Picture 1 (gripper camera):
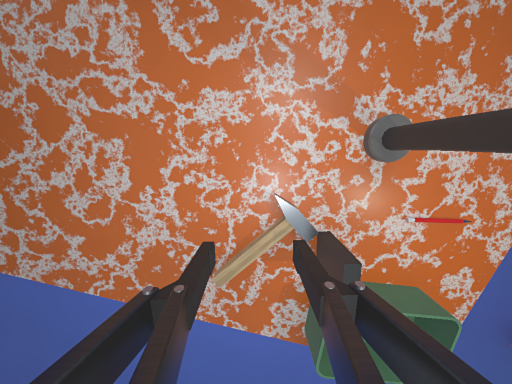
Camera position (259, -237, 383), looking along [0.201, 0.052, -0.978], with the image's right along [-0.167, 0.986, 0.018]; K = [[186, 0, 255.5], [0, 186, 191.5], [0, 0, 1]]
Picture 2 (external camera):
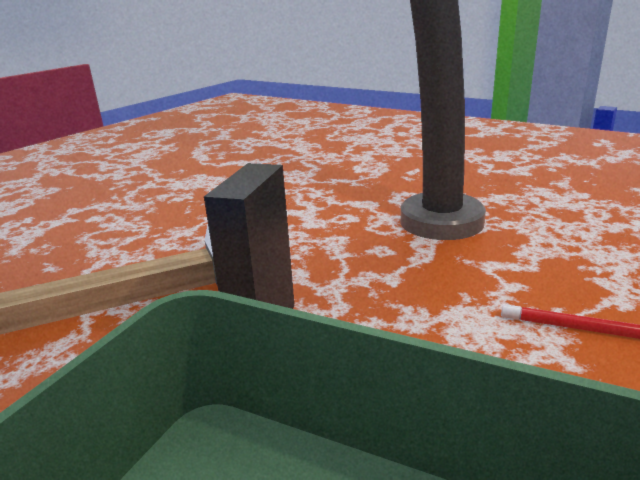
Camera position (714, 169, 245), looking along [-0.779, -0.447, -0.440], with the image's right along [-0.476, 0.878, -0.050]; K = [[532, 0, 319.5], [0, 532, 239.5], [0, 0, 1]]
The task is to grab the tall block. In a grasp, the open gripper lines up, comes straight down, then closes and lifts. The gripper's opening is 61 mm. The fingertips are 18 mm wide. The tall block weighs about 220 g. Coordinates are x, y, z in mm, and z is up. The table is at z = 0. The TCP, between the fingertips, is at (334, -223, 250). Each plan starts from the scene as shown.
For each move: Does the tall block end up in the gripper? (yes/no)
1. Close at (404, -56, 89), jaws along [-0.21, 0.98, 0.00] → yes
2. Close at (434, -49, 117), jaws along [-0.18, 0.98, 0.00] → yes
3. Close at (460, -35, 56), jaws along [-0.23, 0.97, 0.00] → yes
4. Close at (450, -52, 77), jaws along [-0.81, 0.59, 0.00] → no
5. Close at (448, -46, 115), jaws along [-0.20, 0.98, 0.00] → yes
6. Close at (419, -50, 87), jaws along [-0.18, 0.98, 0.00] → yes
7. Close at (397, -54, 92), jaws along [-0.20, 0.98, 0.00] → yes
